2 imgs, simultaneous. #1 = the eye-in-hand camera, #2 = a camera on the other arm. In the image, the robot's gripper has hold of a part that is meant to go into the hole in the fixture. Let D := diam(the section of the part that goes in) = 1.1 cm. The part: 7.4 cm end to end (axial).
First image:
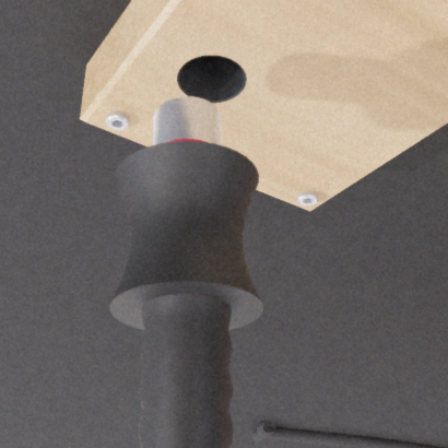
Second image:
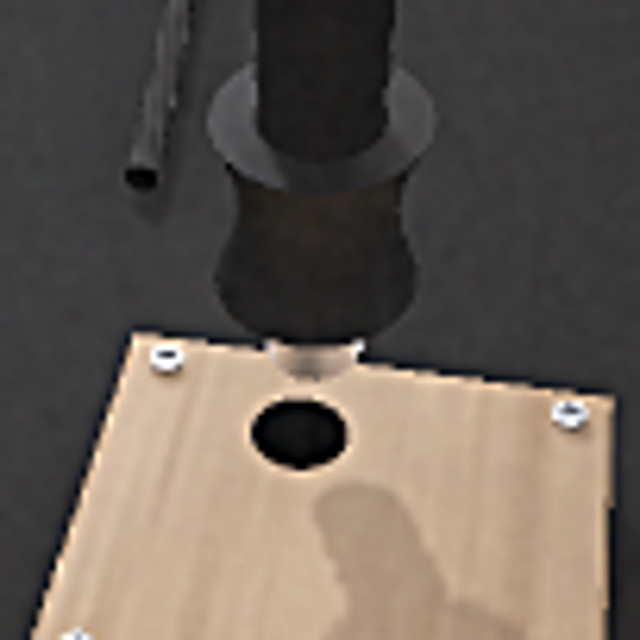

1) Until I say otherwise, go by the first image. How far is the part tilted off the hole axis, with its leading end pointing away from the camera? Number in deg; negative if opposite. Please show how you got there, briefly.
Leading end at (187, 116)
50 mm back along its center line: (185, 417)
If it were straight, that would be at (169, 412)
The difference has a component of 5.1 px away from the camera
At about 1.87 px/mm, that's 5.1 / 1.87 = 2.7 mm
Its tail end leans asin(2.7 / 50) = 3° that way, so its leading end points towards the camera
=> -3

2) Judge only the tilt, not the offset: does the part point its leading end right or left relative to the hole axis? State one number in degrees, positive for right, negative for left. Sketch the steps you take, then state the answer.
Leading end at (187, 116)
50 mm back along its center line: (185, 417)
If it were straight, that would be at (169, 412)
The difference has a component of 16.5 px right
At about 7.15 px/mm, that's 16.5 / 7.15 = 2.3 mm
Its tail end leans asin(2.3 / 50) = 3° that way, so its leading end points left
=> -3

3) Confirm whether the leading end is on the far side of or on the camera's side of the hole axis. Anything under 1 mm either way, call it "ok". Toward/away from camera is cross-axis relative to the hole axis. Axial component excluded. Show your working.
The first image: leading end at (187, 116), hole at (211, 80)
The second image: leading end at (313, 348), hole at (299, 433)
Let g be the gap along the axis, d the offset away from the first image's camera, and s the offset to the right in the first image
s ≈ -3.8 mm
In the first image it looks 5.7 mm out along the axis: 0.76 g + 0.65 d + 0.01 s = 5.7
In the second image it looks 0.9 mm across the axis (right is positive): -0.91 d + 0.42 s = 0.9
Solving: g = 9.9 mm, d = -2.7 mm
=> camera's side
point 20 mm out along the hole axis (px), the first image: (207, 178)
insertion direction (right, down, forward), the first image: [0.06, -0.93, 0.37]
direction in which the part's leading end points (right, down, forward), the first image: [0.01, -0.95, 0.32]
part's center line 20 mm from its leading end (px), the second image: (317, 221)
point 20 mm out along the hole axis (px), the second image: (308, 310)
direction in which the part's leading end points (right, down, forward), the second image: [0.05, 0.60, 0.80]
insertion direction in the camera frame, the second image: [0.01, 0.64, 0.76]
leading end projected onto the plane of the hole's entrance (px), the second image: (308, 406)
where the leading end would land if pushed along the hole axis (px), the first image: (190, 68)

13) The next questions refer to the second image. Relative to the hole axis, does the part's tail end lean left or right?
left

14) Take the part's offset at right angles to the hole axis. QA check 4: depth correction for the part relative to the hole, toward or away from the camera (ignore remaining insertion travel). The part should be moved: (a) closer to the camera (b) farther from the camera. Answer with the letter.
a

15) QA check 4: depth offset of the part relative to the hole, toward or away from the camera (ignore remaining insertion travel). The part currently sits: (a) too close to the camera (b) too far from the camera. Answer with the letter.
b
